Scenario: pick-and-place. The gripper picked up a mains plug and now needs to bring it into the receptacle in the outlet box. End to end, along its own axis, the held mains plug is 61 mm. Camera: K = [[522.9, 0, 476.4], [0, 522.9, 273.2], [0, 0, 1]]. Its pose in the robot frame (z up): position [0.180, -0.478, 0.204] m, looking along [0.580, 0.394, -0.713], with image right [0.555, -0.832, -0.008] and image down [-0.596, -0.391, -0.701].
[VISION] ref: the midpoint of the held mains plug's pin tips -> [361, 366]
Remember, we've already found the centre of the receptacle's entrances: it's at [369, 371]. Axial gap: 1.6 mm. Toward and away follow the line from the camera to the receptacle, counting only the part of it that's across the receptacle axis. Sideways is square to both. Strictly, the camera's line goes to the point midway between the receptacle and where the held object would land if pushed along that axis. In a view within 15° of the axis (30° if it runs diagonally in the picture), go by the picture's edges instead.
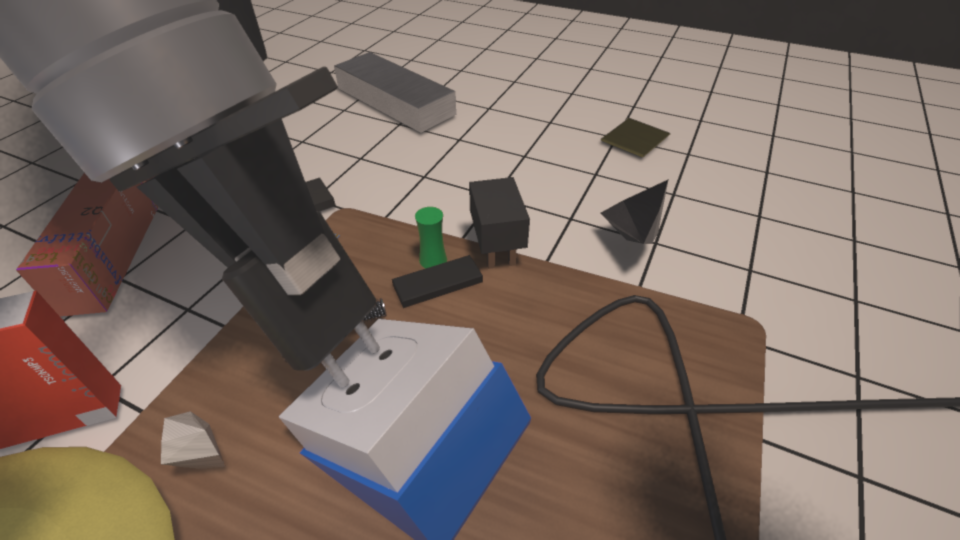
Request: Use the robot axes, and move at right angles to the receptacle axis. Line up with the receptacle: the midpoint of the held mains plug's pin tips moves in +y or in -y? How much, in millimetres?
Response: 4 mm -y

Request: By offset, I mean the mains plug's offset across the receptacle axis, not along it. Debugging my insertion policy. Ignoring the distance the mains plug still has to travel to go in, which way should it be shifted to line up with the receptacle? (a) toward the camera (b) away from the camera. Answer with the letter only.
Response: a

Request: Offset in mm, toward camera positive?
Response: -4 mm
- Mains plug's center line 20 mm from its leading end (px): [334, 328]
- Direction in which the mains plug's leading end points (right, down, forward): [0.42, 0.80, 0.42]

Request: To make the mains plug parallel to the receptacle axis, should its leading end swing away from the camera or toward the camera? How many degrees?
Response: 1° away
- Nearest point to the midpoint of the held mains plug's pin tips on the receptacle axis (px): [367, 368]

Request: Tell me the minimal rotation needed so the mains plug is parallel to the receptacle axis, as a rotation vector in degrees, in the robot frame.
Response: [1, 0, 0]

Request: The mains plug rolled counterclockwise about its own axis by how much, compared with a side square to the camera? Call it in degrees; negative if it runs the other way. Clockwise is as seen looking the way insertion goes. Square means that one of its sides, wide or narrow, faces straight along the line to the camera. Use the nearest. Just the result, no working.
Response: 27
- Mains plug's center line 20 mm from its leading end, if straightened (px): [334, 328]
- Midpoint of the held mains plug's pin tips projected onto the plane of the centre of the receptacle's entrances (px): [363, 369]

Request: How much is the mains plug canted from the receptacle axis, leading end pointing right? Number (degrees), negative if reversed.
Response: 0

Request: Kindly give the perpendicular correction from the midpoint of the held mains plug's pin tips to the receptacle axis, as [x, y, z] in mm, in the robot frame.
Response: [0.0, -3.9, 2.2]

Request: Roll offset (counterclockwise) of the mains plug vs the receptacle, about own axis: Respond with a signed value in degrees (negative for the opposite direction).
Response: 5

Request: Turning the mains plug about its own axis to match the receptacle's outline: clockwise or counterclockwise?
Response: Clockwise

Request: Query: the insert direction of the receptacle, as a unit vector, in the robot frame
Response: [0.00, -0.49, -0.87]
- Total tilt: 1°
